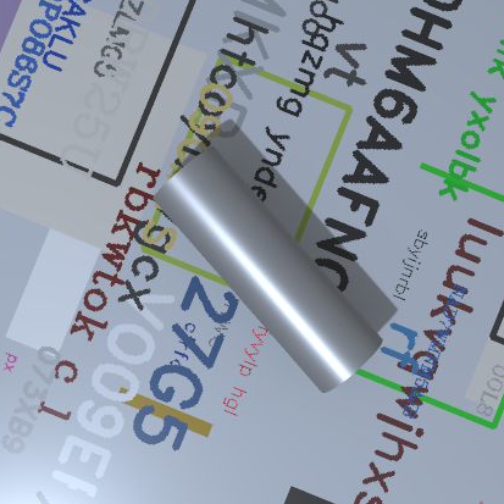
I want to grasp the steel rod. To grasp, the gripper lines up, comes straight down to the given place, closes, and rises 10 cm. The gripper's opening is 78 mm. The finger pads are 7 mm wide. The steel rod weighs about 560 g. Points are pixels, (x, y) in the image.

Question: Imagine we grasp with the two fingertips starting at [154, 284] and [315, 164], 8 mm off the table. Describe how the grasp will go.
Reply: It's held firmly, and lifts cleanly.
